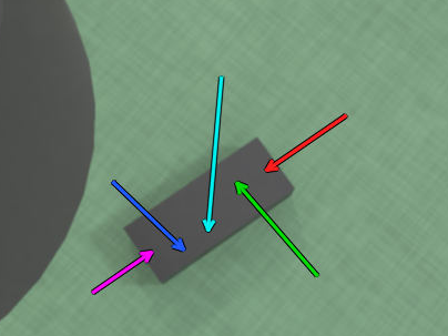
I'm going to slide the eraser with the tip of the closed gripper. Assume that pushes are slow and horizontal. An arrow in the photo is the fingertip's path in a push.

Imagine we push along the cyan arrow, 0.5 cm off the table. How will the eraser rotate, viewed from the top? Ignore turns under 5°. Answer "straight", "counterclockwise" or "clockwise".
clockwise
